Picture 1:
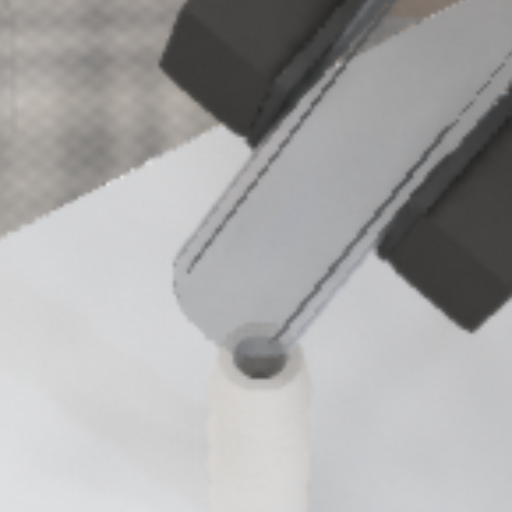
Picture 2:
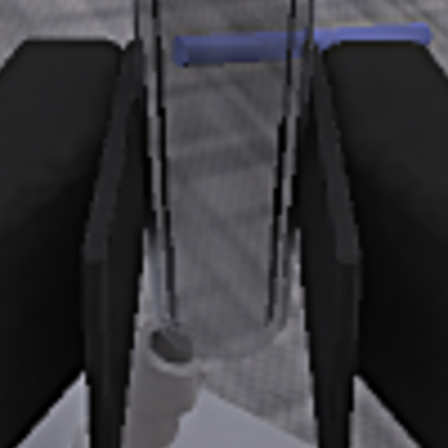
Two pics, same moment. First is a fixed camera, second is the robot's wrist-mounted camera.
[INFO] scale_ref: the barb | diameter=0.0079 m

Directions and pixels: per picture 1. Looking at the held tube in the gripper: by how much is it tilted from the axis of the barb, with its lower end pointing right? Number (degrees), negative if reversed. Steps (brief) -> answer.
Lower end at (239, 296)
30 mm back along its center line: (437, 45)
If it were straight, that would be at (239, 20)
The difference has a component of 198.6 px right
At about 15.63 px/mm, that's 198.6 / 15.63 = 12.7 mm
Its upper end leans asin(12.7 / 30) = 25° that way, so its lower end points left
Answer: -25
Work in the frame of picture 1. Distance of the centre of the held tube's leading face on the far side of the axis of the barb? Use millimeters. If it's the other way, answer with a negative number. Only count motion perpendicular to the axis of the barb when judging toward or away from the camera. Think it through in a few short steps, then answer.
Picture 1: lower end at (239, 296), barb at (260, 356)
Picture 2: lower end at (221, 303), barb at (172, 346)
Let g be the gap along the axis, d the offset away from picture 1's camera, and s the offset to the right in picture 1
s ≈ -1.5 mm
In picture 1 it looks 4.3 mm out along the axis: 0.57 g + 0.82 d = 4.3
In picture 2 it looks 4.7 mm out along the axis: 0.71 g - 0.42 d - 0.56 s = 4.7
Solving: g = 6.1 mm, d = 1.0 mm
Answer: +1.0
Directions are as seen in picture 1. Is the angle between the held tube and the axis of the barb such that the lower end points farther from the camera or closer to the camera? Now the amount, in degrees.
Closer, 1°
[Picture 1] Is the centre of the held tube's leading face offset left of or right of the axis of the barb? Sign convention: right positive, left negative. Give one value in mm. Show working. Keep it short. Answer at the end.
Lower end at (239, 296), barb at (260, 356)
Gap along the axis ≈ 6.0 mm
Pushed straight on, it lands at (239, 344)
Its miss has a component of 21.4 px left
Scale that way ≈ 13.86 px/mm
Offset = 21.4 / 13.86 = 1.5 mm
Answer: -1.5
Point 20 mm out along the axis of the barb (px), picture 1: (262, 187)
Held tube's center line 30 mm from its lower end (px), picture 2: (223, 59)
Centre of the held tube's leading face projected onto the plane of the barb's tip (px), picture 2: (194, 351)
